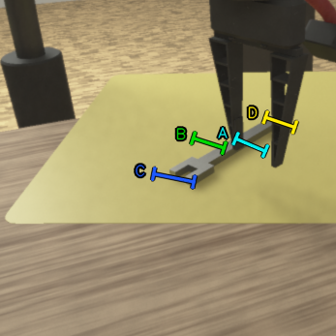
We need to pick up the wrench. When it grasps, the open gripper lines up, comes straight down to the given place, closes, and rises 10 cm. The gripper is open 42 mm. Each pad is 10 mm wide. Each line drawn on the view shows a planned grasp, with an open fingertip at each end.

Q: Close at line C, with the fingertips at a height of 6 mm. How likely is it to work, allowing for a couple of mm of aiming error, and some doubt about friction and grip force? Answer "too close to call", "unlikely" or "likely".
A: unlikely
